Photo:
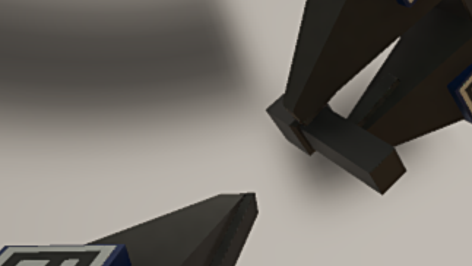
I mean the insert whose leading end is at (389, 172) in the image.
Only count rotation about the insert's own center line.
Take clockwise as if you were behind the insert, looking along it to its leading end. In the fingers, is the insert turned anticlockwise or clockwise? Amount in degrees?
8° anticlockwise

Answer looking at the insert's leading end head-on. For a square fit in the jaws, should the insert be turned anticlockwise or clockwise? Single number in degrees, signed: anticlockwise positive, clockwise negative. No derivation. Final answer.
+8
